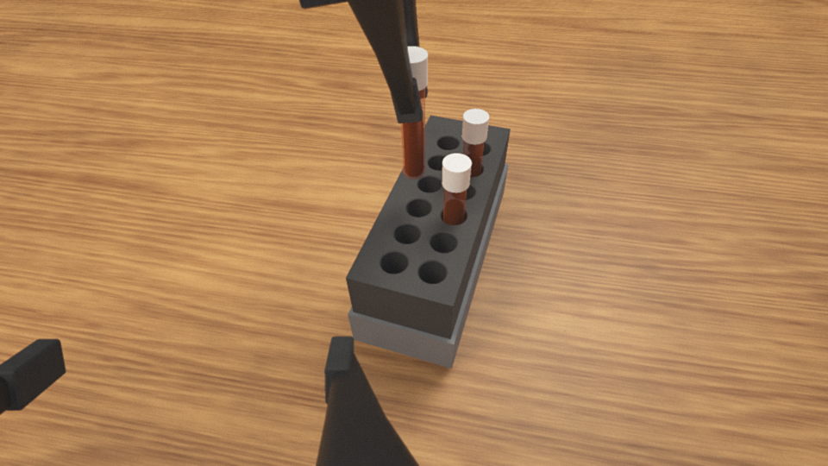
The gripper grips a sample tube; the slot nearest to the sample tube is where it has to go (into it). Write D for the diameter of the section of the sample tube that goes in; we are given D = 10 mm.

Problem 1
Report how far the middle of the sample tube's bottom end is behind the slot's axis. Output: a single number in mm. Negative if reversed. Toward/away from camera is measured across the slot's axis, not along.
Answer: 4.4
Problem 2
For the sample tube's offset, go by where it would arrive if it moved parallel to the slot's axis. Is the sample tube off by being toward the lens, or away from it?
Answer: Away from the lens, 4.4 mm.
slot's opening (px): (418, 207)
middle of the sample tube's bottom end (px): (414, 172)
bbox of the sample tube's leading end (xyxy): [404, 166, 423, 179]
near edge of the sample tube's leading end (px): (414, 179)
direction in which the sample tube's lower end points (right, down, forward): [0.02, 0.66, 0.75]
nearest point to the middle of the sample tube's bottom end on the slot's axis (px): (418, 179)
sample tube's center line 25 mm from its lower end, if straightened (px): (412, 127)
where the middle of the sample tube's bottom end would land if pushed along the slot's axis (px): (414, 201)
